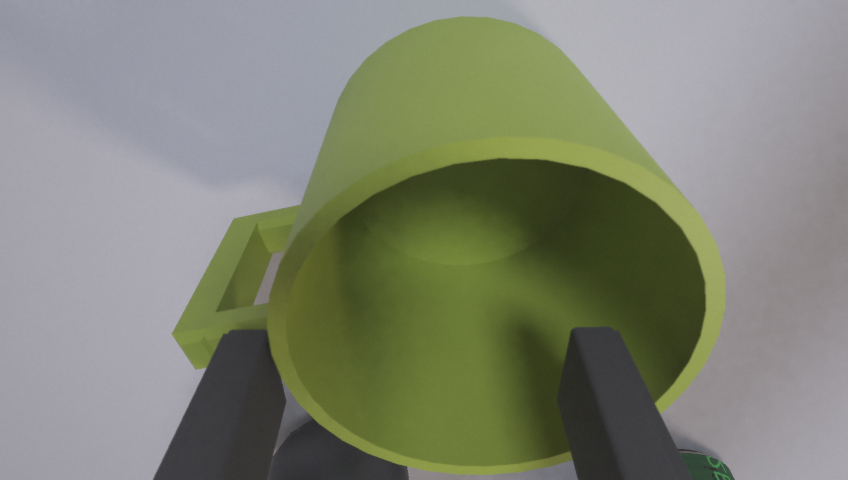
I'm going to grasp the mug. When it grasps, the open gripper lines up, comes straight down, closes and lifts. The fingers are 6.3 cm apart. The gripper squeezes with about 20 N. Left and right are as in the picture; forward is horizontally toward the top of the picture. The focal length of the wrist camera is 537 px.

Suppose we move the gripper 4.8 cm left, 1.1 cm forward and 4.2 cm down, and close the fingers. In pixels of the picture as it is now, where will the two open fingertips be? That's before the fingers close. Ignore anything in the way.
(131, 226) and (361, 224)

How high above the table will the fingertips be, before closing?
3.4 cm

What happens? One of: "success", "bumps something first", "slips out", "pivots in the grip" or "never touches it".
success

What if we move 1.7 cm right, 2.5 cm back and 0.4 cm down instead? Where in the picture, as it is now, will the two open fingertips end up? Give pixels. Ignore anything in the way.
(365, 424) and (612, 422)

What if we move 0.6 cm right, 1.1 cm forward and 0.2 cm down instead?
(300, 322) and (593, 320)
